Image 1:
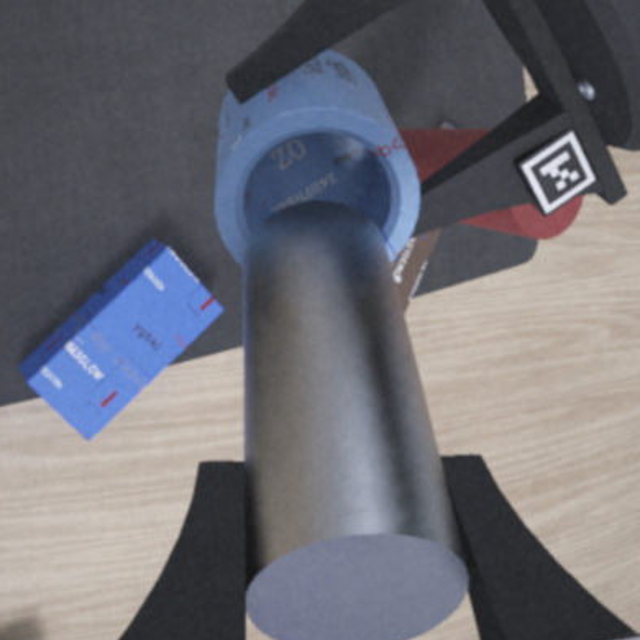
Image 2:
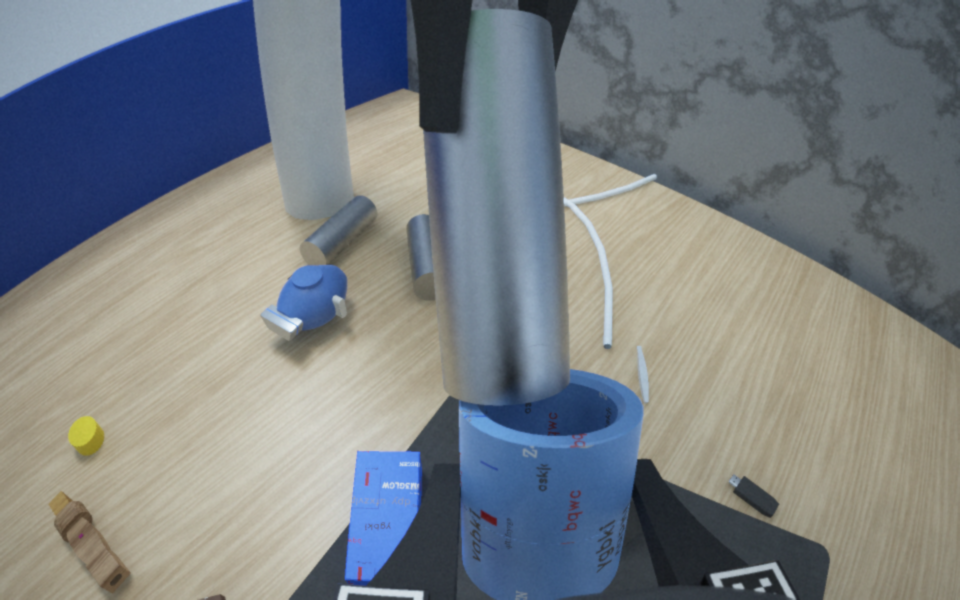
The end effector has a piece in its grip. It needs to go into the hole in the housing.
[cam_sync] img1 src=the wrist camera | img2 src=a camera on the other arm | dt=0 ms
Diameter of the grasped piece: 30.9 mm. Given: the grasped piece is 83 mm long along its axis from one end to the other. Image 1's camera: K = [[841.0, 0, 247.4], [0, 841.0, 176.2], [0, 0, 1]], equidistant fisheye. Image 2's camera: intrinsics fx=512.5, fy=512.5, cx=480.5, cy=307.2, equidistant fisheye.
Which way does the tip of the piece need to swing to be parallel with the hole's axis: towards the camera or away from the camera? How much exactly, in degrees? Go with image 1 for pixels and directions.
away, 4°
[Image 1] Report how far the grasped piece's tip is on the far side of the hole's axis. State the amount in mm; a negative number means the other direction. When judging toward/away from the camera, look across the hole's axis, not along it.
12.2
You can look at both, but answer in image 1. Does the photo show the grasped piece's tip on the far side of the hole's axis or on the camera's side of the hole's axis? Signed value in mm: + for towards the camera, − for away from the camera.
-12.2
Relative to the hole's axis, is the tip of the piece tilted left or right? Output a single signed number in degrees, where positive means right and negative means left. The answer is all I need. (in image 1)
1
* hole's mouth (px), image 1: [318, 206]
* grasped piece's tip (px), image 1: [315, 263]
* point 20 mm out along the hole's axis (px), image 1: [327, 252]
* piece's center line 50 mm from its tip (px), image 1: [337, 432]
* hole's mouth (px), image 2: [551, 400]
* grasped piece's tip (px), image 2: [506, 380]
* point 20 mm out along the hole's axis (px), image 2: [555, 317]
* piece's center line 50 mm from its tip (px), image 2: [494, 170]
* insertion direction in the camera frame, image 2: [0.00, 0.97, 0.25]
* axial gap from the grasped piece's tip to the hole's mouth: 2.1 mm
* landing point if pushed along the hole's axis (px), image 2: [506, 388]
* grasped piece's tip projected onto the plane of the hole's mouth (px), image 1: [314, 258]
